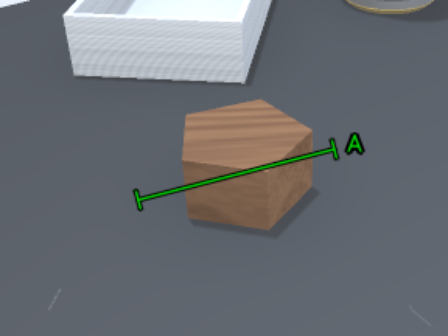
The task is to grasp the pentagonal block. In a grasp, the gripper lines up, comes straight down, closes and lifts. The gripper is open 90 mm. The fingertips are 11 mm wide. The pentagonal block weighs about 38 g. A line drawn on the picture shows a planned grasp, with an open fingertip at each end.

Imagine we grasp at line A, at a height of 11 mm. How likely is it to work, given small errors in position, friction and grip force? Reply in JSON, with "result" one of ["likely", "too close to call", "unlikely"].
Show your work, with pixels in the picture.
Open fingertips: (138, 200) and (334, 149)
Way in: clear.
The fingers overlap it by 18 mm from their tips.
Width at the pads: 55 mm
Once gripped, the pads press on it about 20° from head-on.
Weight: about 38 g
Center of mass: (243, 162), 3 mm horizontally from the middle of where it's gripped
The pads can hold that.
Answer: {"result": "likely"}
